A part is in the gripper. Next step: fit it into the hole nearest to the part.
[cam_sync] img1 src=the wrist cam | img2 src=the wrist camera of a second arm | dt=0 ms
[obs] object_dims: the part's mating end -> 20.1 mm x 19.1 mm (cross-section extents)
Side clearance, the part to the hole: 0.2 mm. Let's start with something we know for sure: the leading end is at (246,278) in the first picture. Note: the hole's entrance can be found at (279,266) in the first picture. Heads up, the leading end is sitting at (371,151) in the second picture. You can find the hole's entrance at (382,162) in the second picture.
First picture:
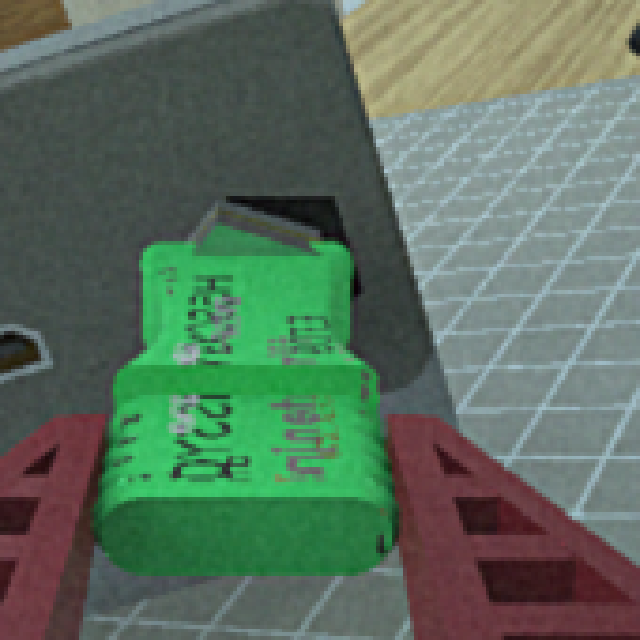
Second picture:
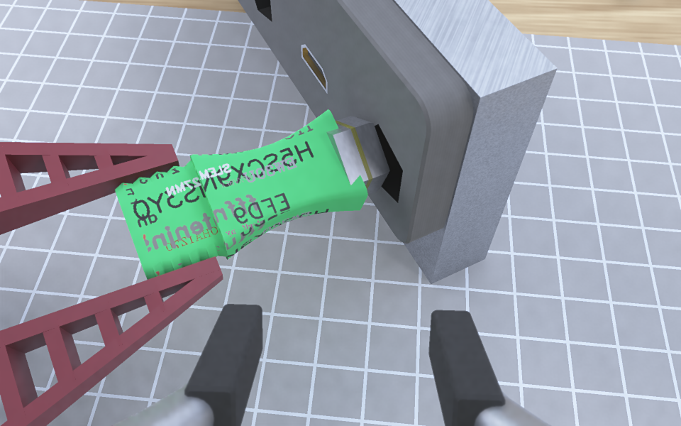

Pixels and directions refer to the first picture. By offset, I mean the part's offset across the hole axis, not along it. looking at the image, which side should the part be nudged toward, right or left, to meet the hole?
right
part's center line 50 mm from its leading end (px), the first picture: (246,478)
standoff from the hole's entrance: 0.9 mm
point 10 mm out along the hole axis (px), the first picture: (285,294)
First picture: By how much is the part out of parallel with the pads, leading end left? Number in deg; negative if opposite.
0
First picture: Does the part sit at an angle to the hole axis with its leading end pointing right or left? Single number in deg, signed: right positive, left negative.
+2
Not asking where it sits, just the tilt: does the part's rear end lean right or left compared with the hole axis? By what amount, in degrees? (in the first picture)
left, 2 deg
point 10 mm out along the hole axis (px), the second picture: (345,176)
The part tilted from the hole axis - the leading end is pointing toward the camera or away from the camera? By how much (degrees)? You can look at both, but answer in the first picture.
0 deg
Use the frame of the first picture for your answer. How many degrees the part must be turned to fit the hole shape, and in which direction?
18° counterclockwise
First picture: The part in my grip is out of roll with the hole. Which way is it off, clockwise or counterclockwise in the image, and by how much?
Clockwise, by 18°.
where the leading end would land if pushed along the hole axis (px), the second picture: (374,150)
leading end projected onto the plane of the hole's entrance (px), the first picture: (246,275)
